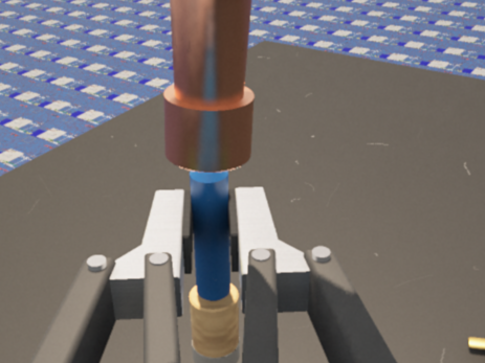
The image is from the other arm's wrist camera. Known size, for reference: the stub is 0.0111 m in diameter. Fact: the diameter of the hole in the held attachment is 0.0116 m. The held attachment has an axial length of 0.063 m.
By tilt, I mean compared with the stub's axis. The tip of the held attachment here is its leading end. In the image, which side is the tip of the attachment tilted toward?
Left

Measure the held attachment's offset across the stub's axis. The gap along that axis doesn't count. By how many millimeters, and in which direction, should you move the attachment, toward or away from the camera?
33.8 mm away from the camera

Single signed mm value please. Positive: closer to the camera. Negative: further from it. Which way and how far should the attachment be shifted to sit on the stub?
-33.8

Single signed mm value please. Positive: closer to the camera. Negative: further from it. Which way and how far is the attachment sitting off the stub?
33.8

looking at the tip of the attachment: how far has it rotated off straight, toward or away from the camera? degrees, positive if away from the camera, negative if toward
-2.8°

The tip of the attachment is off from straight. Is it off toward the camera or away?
toward
